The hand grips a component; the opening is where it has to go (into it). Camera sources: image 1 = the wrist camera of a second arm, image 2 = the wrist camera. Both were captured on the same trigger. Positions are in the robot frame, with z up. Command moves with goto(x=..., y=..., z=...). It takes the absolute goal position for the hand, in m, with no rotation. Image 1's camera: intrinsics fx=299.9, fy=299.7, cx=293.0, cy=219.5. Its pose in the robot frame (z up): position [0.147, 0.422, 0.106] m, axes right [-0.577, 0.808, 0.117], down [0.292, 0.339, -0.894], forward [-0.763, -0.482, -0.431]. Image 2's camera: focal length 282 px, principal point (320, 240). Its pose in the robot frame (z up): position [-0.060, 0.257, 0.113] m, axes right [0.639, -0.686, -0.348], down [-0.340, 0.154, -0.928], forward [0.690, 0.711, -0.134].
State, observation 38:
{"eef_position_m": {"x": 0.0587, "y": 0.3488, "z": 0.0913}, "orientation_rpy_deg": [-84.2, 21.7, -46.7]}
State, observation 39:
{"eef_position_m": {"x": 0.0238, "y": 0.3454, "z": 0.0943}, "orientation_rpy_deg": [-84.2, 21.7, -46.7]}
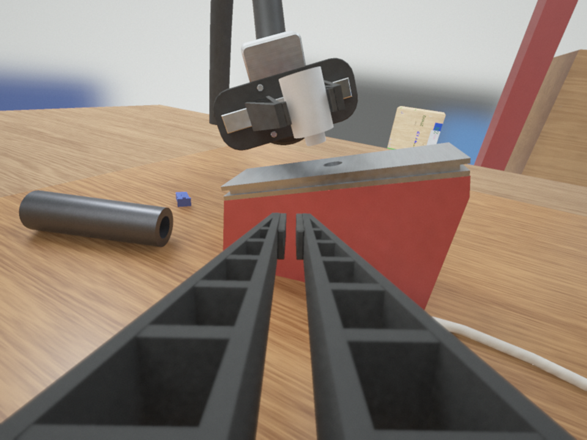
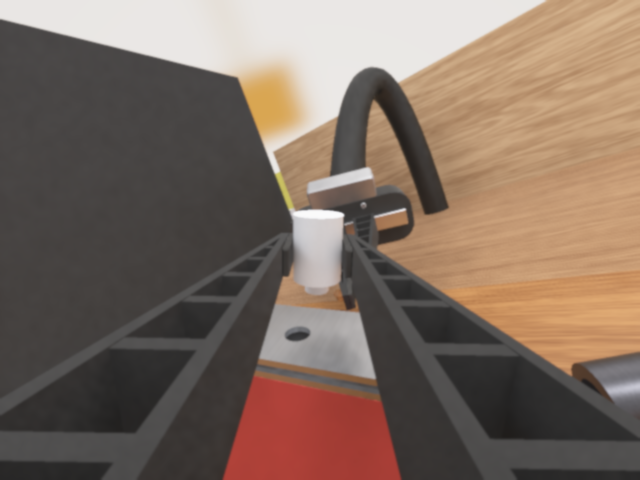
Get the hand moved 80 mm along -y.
goto(x=0.0238, y=0.2654, z=0.0943)
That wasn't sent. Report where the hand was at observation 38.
{"x": 0.0587, "y": 0.3488, "z": 0.0913}
